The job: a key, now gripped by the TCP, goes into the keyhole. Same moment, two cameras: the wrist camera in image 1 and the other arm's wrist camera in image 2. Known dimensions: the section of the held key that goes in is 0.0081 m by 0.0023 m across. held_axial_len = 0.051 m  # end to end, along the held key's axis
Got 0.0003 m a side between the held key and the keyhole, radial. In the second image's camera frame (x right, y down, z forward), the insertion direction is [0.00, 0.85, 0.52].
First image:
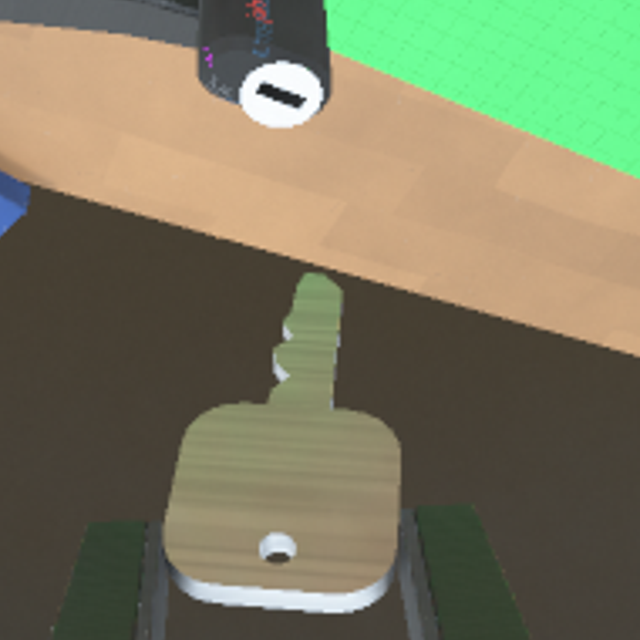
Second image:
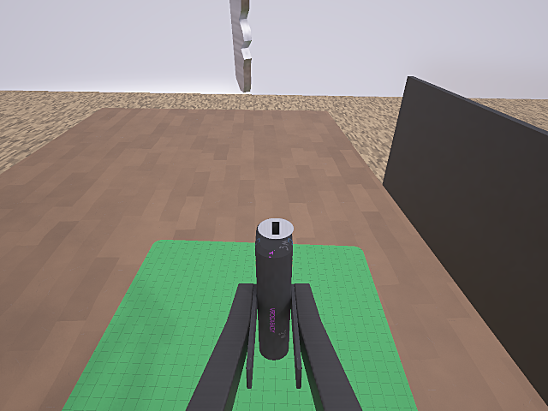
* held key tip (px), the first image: (314, 279)
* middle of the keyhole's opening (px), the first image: (281, 95)
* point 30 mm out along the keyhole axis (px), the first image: (286, 215)
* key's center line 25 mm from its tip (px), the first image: (296, 417)
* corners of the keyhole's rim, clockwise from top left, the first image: (262, 80), (307, 98), (299, 110), (254, 93)
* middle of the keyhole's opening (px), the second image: (275, 228)
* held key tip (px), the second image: (245, 90)
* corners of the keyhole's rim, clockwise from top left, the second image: (272, 221), (279, 221), (279, 234), (271, 234)
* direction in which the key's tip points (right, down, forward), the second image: [0.01, 0.76, 0.65]
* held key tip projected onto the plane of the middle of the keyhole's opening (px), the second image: (251, 229)
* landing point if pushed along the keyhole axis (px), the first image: (300, 53)

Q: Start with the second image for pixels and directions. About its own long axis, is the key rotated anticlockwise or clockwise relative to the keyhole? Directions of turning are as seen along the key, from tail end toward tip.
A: anticlockwise

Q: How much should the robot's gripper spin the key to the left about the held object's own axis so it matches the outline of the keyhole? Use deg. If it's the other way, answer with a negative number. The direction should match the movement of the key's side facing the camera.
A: 28.3

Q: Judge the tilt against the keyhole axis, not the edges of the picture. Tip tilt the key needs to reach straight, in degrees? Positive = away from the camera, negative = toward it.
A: -8.8°

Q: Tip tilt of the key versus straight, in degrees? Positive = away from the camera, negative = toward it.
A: +8.8°

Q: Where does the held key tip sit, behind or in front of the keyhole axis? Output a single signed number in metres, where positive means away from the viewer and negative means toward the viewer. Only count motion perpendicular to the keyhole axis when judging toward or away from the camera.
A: -0.0008

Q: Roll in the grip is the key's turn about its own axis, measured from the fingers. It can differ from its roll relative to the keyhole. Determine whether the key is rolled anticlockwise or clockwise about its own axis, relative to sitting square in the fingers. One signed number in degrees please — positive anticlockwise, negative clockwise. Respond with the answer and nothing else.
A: -0.4
